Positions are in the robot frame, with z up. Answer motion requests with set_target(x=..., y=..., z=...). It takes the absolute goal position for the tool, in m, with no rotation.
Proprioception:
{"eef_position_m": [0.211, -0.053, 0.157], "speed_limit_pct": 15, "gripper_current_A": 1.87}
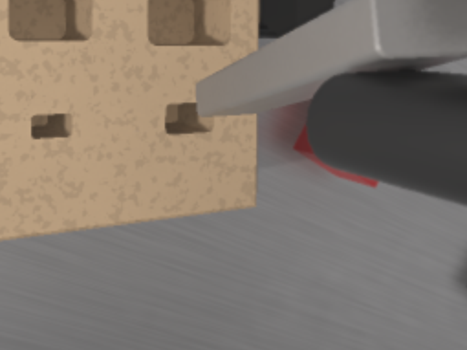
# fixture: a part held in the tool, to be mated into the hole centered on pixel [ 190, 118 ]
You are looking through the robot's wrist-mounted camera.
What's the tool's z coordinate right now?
0.157 m

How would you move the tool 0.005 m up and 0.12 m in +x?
set_target(x=0.331, y=-0.053, z=0.162)
